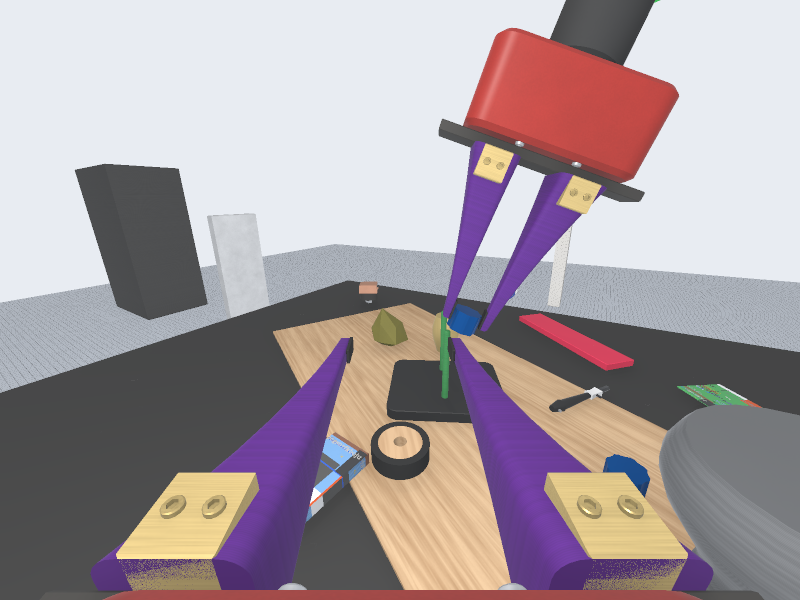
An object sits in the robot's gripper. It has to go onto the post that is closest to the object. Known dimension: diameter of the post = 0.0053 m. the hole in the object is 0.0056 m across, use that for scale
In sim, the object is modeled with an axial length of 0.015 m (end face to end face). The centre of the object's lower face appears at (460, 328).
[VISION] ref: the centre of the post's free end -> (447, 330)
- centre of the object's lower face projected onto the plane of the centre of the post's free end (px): (459, 333)
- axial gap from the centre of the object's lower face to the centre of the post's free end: 3.7 mm
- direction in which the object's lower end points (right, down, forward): [-0.32, 0.89, 0.32]
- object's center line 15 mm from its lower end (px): (467, 311)
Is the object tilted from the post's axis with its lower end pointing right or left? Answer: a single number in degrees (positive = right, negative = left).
-20
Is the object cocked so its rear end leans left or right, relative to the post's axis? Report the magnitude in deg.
right, 20°
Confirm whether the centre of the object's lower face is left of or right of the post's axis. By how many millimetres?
right, 9.8 mm
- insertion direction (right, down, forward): [0.01, 0.95, 0.31]
